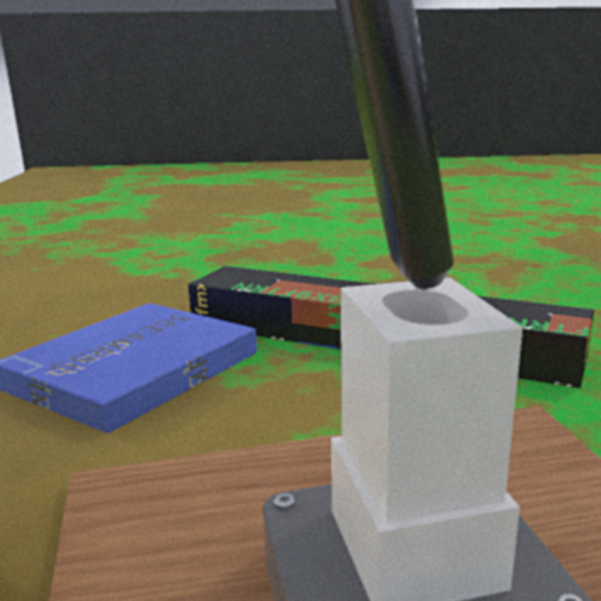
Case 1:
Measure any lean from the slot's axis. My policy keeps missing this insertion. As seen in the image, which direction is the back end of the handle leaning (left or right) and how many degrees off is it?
Left, 11 degrees
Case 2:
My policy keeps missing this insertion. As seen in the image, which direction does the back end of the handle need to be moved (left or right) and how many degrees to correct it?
Right, 11 degrees
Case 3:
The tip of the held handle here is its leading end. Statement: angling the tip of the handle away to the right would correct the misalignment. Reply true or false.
false
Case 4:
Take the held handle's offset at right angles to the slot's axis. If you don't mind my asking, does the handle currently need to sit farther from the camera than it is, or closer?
farther
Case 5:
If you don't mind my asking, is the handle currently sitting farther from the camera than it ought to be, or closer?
closer
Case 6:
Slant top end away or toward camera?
away
